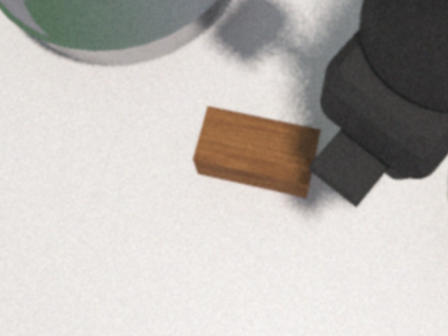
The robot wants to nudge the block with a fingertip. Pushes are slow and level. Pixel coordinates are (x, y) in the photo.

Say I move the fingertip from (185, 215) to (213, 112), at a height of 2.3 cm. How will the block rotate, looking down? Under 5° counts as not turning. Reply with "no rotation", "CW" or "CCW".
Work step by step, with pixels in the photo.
In the photo, it goes mostly up.
The center of mass is at (257, 152). Projected to the push's height, it's at (257, 147).
The push's line passes left of the center of mass.
Pushing up, left of the center of mass, turns it clockwise.
Answer: CW
